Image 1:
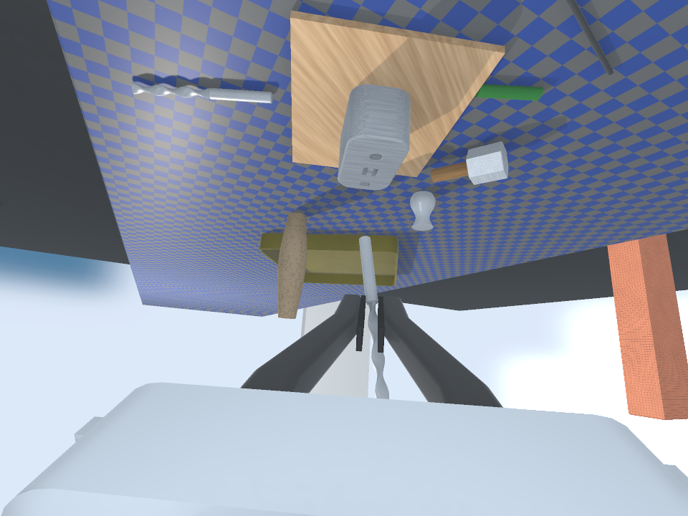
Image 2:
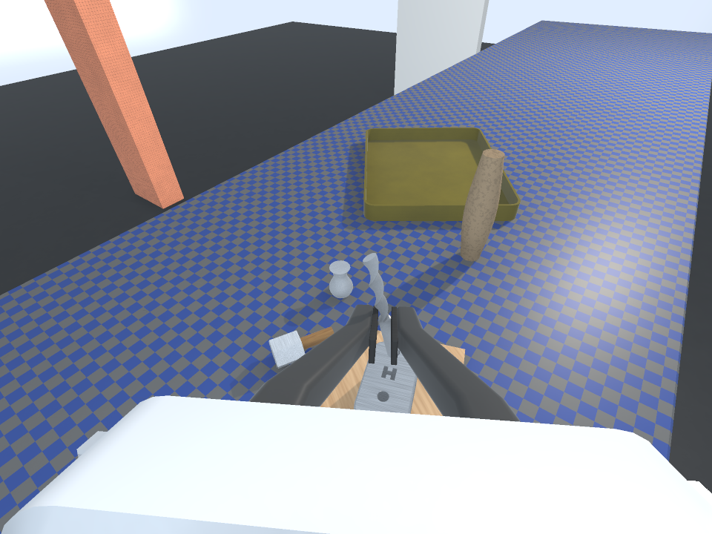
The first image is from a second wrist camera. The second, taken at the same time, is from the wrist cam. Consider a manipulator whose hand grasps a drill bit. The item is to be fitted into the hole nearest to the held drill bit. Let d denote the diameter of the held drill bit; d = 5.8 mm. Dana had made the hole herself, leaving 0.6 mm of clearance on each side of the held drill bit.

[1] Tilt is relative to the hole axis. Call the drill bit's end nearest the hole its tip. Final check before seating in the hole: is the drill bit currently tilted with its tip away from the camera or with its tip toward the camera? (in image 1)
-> It is tilted with its tip 10° away from the camera.
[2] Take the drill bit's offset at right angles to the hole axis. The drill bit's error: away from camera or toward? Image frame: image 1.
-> Toward the camera.
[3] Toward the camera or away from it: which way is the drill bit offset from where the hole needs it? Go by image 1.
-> Toward
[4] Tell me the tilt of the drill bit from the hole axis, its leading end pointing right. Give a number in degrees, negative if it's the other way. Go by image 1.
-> -8
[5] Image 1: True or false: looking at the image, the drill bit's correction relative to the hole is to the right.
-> True
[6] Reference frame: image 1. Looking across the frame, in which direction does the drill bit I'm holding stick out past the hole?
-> To the left.
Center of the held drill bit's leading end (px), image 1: (364, 237)
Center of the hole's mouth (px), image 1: (375, 157)
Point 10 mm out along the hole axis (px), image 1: (375, 174)
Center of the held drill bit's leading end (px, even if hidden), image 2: (392, 353)
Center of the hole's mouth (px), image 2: (383, 396)
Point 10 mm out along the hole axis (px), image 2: (383, 387)
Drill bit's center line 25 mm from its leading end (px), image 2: (386, 328)
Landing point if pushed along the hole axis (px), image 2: (389, 398)
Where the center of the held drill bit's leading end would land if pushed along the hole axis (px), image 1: (368, 155)
